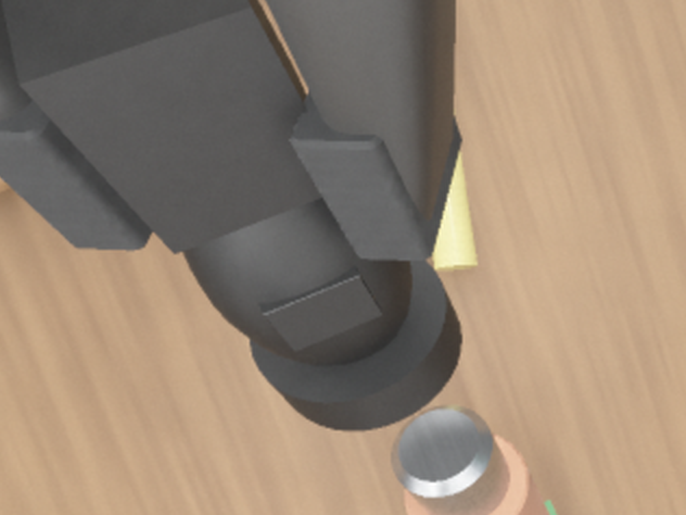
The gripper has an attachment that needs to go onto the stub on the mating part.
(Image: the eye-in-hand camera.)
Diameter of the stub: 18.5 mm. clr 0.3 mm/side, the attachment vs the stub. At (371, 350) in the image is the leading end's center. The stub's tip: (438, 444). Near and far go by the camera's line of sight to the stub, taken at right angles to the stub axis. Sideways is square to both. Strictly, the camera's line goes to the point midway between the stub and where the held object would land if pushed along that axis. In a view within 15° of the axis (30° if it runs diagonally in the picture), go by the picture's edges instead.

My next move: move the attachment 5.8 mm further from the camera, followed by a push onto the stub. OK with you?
Not yet. That move goes the wrong way. Move the attachment 5.8 mm nearer to the camera. Then push it straight on.
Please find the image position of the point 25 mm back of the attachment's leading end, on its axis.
(298, 243)
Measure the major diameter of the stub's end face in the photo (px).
83 px
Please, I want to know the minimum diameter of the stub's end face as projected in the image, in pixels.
69 px
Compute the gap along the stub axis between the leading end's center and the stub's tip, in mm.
24.4 mm
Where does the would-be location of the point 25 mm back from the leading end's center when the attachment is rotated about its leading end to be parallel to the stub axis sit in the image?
(298, 243)
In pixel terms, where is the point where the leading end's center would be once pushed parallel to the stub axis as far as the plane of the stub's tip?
(420, 423)
